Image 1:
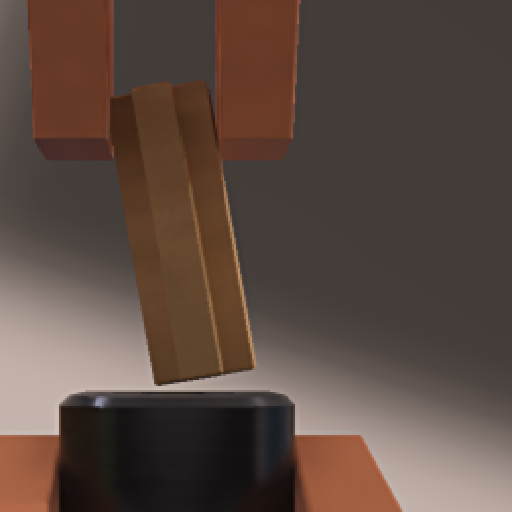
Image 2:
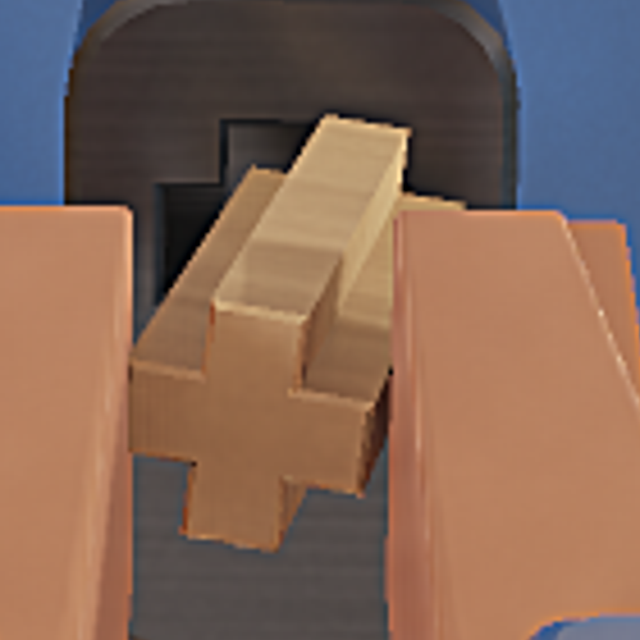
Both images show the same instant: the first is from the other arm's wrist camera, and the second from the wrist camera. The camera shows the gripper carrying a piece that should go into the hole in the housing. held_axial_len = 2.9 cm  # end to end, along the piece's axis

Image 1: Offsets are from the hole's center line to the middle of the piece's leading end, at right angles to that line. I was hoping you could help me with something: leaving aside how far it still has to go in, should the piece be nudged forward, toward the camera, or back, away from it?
forward

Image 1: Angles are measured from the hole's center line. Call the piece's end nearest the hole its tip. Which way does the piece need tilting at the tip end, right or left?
Left

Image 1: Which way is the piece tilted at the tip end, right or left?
Right

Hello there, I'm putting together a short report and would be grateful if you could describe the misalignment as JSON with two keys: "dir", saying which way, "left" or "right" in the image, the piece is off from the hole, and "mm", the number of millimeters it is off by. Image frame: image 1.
{"dir": "right", "mm": 3}

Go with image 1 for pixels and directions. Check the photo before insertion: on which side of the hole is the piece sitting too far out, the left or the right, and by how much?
The right, 3 mm
